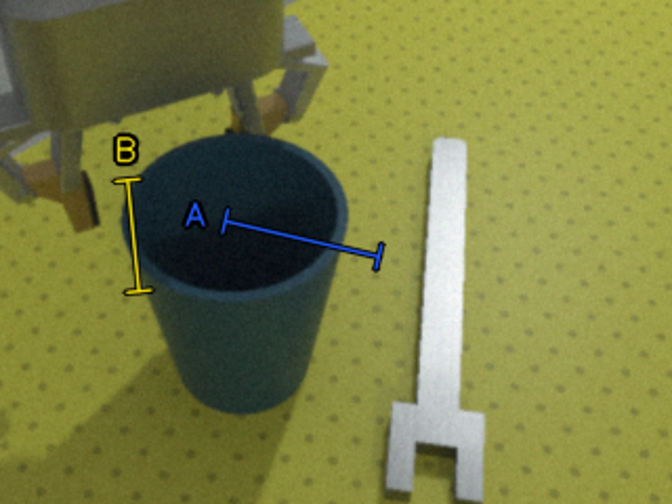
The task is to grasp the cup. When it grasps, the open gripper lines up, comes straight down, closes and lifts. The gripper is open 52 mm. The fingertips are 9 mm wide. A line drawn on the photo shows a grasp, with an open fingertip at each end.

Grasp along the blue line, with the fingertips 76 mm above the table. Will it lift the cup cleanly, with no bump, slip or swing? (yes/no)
yes
